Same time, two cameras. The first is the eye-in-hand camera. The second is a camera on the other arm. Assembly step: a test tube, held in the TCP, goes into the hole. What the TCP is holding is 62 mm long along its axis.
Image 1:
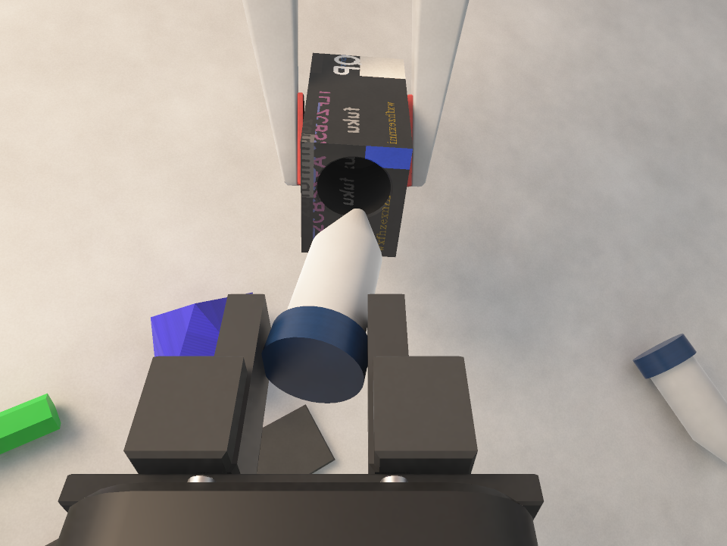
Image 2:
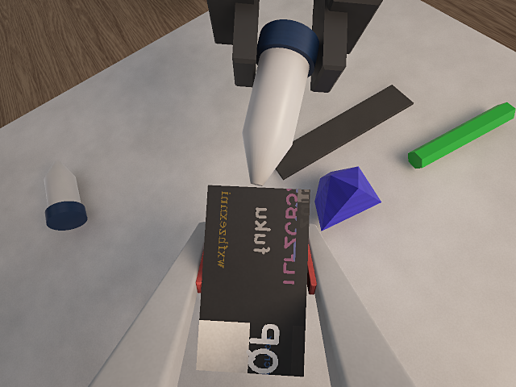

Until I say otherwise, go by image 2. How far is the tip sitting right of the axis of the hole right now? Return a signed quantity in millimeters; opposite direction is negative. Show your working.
Tip at [256, 184], hole at [260, 192]
Gap along the axis ≈ 3.8 mm
Pushed straight in, it lands at [256, 193]
Its miss has a component of 3.8 px left
Scale that way ≈ 2.51 px/mm
Offset = 3.8 / 2.51 = 1.5 mm
Answer: -1.5

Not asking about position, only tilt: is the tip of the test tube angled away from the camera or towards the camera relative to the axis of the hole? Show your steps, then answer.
Tip at [256, 184]
50 mm back along its center line: [283, 69]
If it were straight, that would be at [262, 68]
The difference has a component of 2.3 px towards the camera
At about 1.36 px/mm, that's 2.3 / 1.36 = 1.7 mm
Its back end leans asin(1.7 / 50) = 2° that way, so its tip points away from the camera
Answer: Away

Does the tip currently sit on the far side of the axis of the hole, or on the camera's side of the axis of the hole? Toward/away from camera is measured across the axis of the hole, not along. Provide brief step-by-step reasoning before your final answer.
Image 2: tip at [256, 184], hole at [260, 192]
Image 1: tip at [358, 215], hole at [353, 189]
Let g be the gap along the axis, d the offset away from image 2's camera, and s the offset to the right in image 2
s ≈ -1.5 mm
In image 2 it looks 3.1 mm out along the axis: 1.0 g - 0.1 d = 3.1
In image 1 it looks 8.0 mm out along the axis: 0.61 g + 0.79 d = 8.0
Solving: g = 3.8 mm, d = 7.2 mm
Answer: Far side

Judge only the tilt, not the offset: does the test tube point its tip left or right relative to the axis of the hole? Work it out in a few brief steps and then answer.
Tip at [256, 184]
50 mm back along its center line: [283, 69]
If it were straight, that would be at [262, 68]
The difference has a component of 20.6 px right
At about 2.36 px/mm, that's 20.6 / 2.36 = 8.7 mm
Its back end leans asin(8.7 / 50) = 10° that way, so its tip points left
Answer: Left
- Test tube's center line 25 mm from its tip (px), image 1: [342, 268]
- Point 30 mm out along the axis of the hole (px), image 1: [352, 256]
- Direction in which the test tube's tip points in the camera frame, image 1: [0.17, -0.68, 0.71]
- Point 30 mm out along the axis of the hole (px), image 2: [263, 116]
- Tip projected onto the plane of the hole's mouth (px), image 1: [358, 207]
